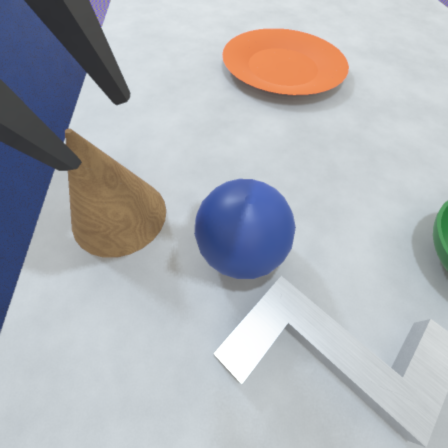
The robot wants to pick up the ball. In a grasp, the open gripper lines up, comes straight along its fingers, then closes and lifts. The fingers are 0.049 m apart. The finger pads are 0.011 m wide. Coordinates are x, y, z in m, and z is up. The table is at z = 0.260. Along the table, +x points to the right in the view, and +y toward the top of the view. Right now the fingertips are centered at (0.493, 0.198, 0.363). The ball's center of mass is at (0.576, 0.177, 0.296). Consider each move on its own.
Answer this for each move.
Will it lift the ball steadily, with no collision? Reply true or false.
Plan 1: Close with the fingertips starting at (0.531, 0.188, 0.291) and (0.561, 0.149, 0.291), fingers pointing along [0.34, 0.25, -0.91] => false
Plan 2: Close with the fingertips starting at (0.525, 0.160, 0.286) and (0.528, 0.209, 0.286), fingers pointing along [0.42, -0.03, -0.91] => false
